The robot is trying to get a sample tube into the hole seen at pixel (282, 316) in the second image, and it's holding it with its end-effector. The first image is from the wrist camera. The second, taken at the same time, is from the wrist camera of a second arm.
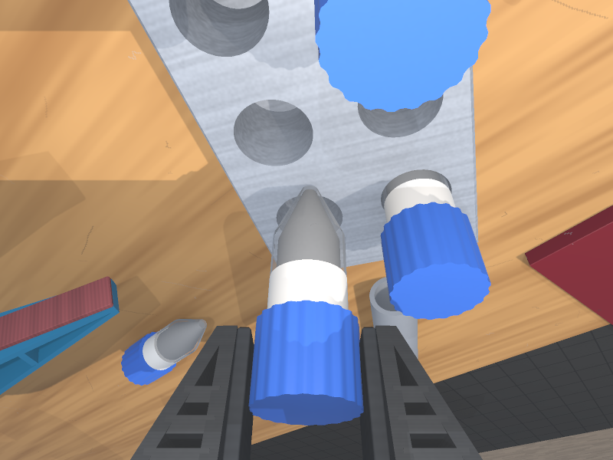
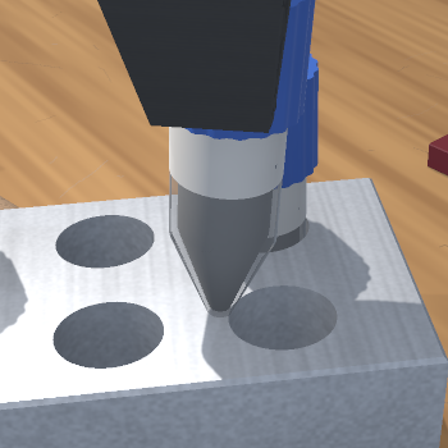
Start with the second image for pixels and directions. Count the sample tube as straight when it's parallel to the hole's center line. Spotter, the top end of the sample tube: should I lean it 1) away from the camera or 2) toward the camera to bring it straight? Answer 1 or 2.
1
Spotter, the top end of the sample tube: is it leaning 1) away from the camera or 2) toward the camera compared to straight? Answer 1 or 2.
2
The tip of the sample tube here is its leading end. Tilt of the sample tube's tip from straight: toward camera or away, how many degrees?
Away, 2°
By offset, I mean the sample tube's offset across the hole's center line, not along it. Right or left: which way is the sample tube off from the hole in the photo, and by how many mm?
Left, 8.5 mm
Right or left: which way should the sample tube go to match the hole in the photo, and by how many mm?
Right, 8.5 mm
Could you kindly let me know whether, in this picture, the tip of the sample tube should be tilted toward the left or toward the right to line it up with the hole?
The tip should be tilted toward the right.
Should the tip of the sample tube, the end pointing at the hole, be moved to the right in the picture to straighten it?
Yes
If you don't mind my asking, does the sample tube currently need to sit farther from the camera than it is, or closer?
closer
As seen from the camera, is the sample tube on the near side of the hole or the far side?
far
